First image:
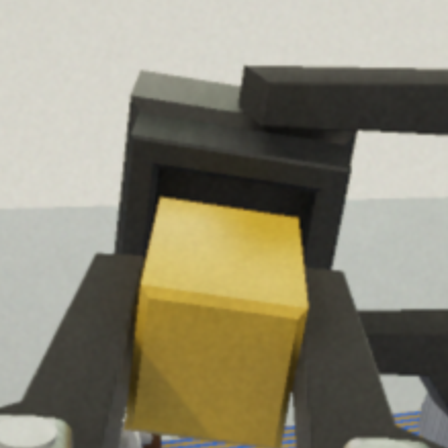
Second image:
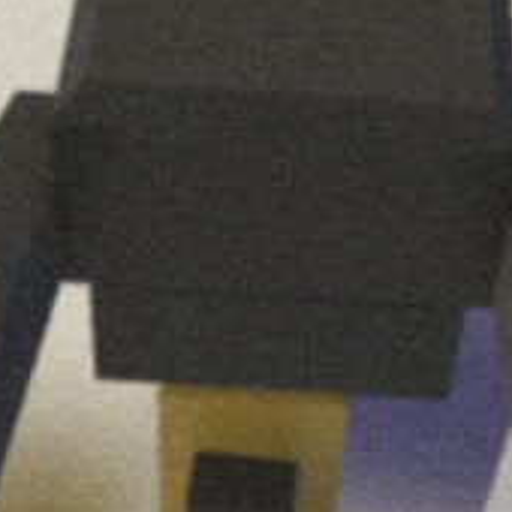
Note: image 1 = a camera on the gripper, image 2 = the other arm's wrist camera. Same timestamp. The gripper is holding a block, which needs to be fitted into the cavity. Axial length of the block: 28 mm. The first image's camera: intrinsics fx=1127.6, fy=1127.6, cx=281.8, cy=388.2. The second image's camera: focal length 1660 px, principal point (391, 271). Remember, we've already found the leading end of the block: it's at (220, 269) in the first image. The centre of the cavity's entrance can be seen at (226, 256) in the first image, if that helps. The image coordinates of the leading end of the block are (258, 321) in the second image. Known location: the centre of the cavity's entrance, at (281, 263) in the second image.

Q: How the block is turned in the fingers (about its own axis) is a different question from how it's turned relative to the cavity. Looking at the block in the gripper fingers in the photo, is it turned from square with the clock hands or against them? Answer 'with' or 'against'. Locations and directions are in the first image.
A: with
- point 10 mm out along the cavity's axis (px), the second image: (276, 340)
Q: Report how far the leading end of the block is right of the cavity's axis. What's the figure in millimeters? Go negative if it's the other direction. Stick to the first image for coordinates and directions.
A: -0.7
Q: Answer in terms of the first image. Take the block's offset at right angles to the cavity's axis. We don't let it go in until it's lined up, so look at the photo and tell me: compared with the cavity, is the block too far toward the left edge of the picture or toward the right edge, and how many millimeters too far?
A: Toward the left edge, 0.7 mm
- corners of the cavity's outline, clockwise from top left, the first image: (158, 169), (317, 194), (290, 337), (141, 316)
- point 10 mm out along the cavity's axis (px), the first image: (225, 287)
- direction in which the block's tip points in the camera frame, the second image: [0.09, -0.66, -0.74]
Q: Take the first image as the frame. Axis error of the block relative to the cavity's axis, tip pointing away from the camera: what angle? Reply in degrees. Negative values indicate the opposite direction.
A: 0
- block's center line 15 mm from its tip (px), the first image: (216, 321)
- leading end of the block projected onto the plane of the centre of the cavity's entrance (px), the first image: (221, 243)
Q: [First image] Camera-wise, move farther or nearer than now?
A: Farther
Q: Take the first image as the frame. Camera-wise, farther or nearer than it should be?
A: Nearer
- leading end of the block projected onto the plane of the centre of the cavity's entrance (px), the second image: (262, 254)
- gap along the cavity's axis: 8.6 mm
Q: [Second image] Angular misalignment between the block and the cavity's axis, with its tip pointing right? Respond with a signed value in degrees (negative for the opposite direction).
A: 0
